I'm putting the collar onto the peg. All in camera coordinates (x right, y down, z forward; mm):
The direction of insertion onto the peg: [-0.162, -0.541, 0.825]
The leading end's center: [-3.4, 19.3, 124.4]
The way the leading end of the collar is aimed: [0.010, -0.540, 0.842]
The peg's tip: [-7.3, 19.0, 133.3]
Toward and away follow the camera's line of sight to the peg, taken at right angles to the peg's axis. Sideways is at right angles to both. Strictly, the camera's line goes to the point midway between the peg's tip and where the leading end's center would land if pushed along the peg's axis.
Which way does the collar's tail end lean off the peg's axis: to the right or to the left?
Left
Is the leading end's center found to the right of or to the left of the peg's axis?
Right
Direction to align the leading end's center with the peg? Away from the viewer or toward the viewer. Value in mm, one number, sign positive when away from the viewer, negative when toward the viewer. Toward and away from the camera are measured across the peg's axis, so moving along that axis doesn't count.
4
